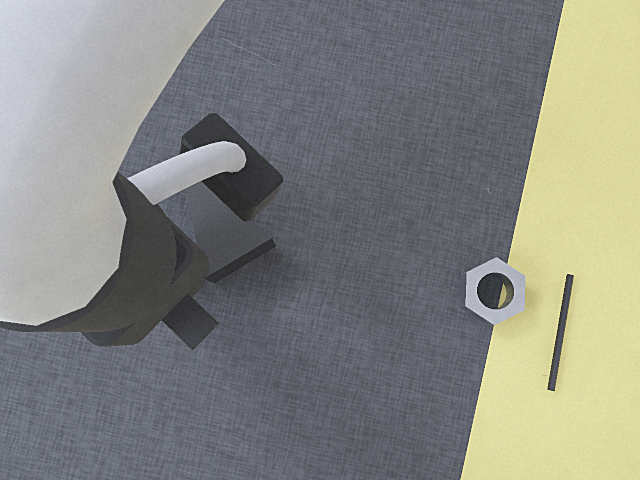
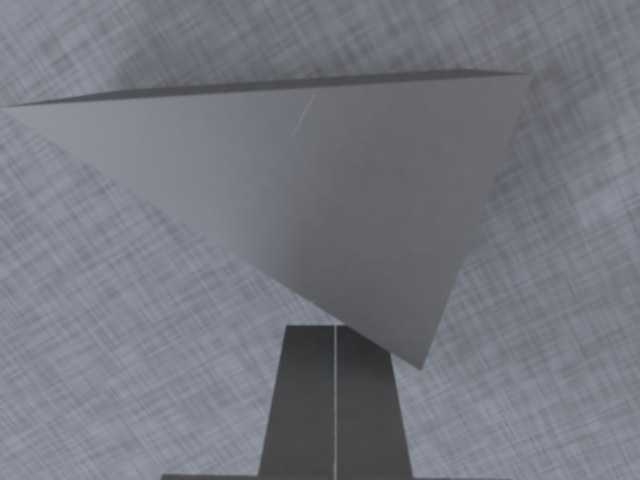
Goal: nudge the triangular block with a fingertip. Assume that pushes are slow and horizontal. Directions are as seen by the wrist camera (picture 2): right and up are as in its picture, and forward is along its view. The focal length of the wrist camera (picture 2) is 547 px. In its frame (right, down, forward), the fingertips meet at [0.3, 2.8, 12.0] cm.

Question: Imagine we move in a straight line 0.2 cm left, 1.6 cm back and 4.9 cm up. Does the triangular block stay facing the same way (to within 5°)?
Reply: No

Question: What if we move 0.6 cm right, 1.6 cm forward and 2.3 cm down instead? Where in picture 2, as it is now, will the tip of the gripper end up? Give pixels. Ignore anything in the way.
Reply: [357, 445]

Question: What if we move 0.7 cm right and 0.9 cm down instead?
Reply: [366, 407]

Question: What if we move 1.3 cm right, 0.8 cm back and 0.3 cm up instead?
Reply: [402, 362]

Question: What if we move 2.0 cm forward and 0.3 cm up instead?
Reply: [333, 339]

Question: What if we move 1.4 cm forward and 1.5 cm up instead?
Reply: [333, 290]
